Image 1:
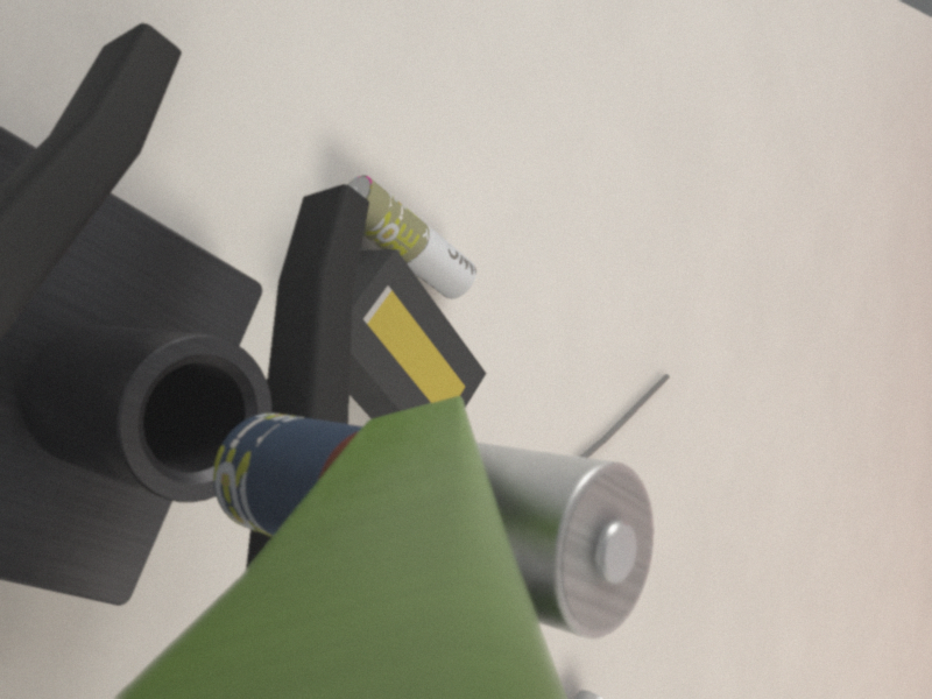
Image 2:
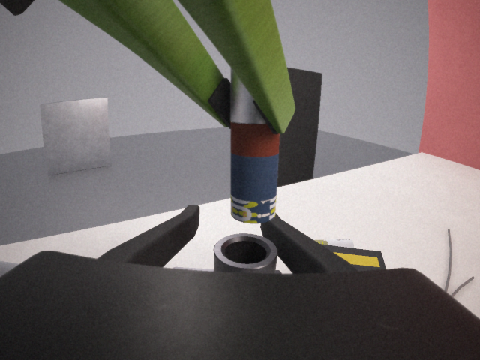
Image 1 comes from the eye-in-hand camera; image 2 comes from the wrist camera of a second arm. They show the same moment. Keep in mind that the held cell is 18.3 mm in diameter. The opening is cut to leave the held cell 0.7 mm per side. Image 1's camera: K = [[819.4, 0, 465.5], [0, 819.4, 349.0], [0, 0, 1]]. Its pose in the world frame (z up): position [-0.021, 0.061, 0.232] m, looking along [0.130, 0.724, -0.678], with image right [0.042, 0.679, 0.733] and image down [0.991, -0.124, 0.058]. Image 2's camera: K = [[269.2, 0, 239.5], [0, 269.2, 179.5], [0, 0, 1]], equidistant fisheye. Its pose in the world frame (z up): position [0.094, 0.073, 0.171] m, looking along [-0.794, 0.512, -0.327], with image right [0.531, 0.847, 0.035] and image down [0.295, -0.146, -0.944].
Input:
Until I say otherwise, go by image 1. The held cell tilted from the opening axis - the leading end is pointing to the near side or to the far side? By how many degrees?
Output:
1.4° to the far side

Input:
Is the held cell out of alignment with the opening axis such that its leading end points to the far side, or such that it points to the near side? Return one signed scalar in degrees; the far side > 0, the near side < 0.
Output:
+1.4

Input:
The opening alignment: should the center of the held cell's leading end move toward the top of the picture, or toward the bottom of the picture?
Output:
up

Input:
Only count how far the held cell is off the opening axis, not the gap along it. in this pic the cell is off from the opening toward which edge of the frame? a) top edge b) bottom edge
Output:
b

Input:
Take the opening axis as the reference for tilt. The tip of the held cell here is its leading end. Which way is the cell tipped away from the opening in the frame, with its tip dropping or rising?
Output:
dropping
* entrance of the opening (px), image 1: [201, 418]
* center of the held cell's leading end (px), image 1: [264, 470]
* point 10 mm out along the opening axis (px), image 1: [232, 425]
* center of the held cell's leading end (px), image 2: [253, 214]
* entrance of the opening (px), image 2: [245, 249]
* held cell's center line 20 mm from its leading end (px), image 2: [254, 166]
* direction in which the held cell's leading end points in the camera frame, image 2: [-0.01, 0.95, 0.31]
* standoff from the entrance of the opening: 21 mm
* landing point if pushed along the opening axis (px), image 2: [250, 255]
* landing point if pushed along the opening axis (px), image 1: [197, 452]

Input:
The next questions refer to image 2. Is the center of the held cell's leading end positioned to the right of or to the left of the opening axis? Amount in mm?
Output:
2 mm right

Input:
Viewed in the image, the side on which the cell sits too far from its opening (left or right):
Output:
Right
